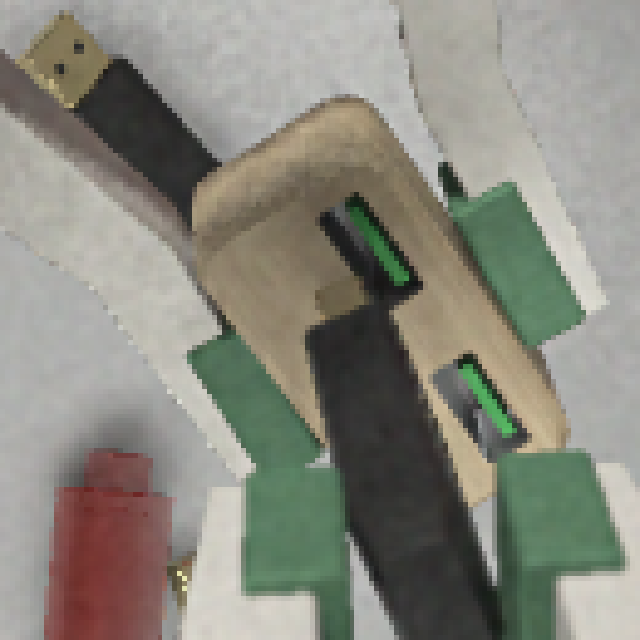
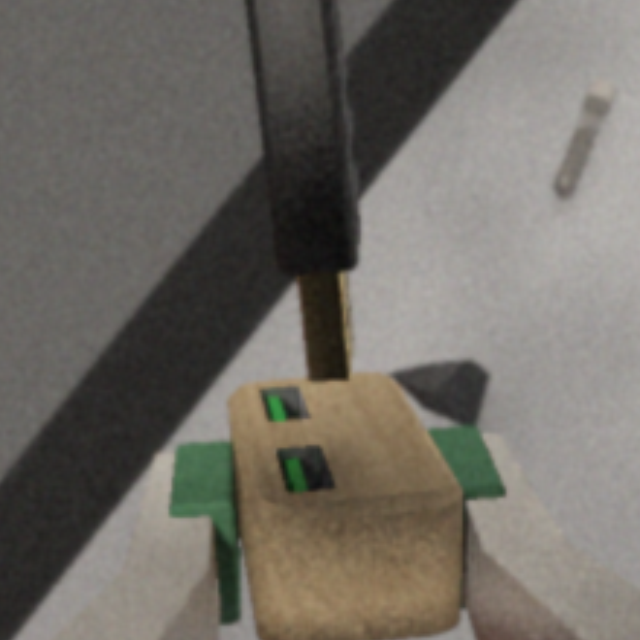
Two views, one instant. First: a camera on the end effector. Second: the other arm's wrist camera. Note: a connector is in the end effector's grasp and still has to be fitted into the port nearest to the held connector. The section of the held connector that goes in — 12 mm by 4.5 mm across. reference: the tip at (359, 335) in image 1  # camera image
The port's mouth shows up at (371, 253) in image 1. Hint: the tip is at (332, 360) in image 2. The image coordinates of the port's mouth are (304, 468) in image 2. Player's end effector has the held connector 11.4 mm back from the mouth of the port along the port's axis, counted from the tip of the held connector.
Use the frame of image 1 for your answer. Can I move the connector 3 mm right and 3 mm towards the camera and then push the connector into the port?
No. Tilt the connector's tail end 4° away from the camera, pivoting on its tip. Twist it 11° counterclockwise, as seen from its tail end. Then make that move, and guide it straight in.

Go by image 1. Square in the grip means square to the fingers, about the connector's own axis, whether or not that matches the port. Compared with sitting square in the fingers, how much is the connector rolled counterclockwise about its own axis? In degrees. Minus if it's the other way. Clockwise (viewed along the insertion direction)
19
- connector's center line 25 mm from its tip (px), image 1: (391, 446)
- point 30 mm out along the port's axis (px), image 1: (405, 394)
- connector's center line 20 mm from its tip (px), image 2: (313, 178)
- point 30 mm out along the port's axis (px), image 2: (289, 194)
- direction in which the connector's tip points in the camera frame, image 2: [0.12, 0.91, 0.39]
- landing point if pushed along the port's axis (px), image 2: (336, 459)
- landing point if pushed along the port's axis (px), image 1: (348, 285)
